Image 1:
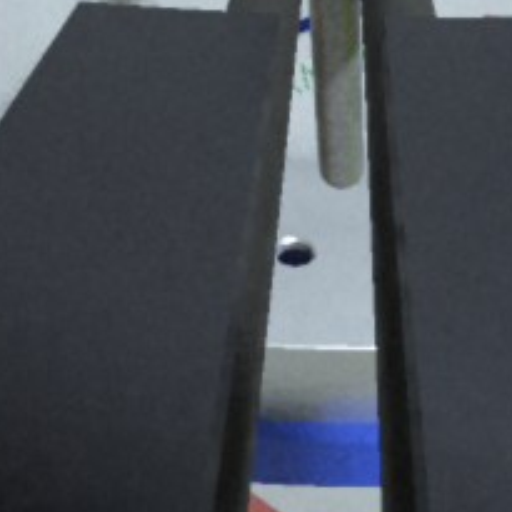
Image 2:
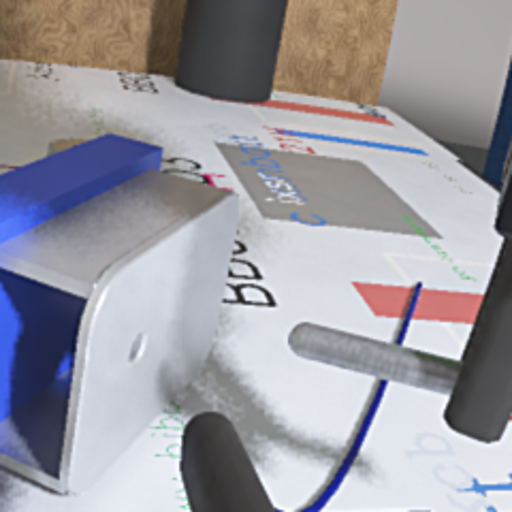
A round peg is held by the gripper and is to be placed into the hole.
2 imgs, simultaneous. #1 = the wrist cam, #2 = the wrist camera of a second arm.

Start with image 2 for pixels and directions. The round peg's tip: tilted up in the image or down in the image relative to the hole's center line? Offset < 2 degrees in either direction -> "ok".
down
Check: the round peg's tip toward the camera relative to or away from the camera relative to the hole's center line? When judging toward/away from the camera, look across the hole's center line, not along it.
toward
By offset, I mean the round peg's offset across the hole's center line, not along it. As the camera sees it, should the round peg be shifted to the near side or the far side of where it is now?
the far side
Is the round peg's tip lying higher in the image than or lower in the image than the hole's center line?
higher
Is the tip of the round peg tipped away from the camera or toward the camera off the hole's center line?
toward
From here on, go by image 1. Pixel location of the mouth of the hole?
[294, 251]
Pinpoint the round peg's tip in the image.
[342, 183]
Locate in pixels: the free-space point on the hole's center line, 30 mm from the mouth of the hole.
[295, 121]
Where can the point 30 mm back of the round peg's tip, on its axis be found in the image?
[334, 9]
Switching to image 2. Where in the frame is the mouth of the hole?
[137, 348]
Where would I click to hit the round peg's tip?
[289, 335]
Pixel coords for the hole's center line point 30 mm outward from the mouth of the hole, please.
[270, 398]
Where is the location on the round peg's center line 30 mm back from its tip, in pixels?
[448, 376]
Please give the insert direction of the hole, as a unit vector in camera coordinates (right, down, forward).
[-0.85, -0.30, 0.42]
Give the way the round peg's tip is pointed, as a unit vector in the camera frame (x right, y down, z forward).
[-0.89, -0.23, 0.40]
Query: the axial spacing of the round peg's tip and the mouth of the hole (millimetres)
31.8 mm
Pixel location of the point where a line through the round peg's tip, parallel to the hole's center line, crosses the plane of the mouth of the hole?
[134, 282]
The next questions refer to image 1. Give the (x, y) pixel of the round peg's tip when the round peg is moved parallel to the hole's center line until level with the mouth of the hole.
[335, 325]
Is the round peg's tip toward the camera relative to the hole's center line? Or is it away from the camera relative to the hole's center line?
toward
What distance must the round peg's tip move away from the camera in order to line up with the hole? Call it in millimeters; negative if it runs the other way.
18.4
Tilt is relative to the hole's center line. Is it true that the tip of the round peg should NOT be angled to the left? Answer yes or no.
no
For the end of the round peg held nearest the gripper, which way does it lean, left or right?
left
